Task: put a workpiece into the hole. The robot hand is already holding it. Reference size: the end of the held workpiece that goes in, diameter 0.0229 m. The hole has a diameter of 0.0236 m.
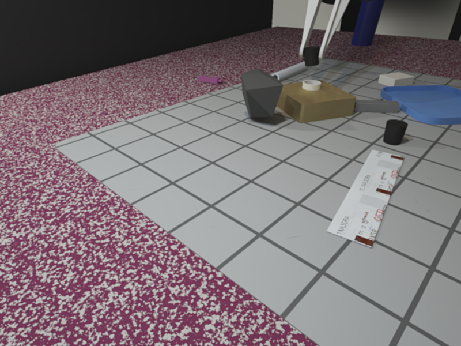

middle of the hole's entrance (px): (311,82)
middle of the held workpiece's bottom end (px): (312,64)
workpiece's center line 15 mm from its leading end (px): (311,54)
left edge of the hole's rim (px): (304,81)
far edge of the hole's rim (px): (312,80)
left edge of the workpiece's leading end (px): (305,65)
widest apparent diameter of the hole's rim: 15 px
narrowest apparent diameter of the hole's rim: 4 px
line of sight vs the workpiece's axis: 79°
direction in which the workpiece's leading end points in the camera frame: [0.17, 0.87, 0.46]
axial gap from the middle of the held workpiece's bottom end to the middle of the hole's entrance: 25.0 mm
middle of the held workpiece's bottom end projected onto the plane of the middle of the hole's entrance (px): (310,81)

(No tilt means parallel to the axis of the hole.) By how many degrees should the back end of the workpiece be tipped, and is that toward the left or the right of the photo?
10°, toward the right.

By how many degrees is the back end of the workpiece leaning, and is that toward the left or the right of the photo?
10°, toward the left.

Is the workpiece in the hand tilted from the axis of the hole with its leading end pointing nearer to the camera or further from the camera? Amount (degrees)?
nearer, 1°

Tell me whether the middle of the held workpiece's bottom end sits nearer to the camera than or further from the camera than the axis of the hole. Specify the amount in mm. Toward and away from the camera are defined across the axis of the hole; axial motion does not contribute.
Unclear from this view: somewhere between 4.0 mm further and 28.0 mm further. I'd look again from closer, or from another side.
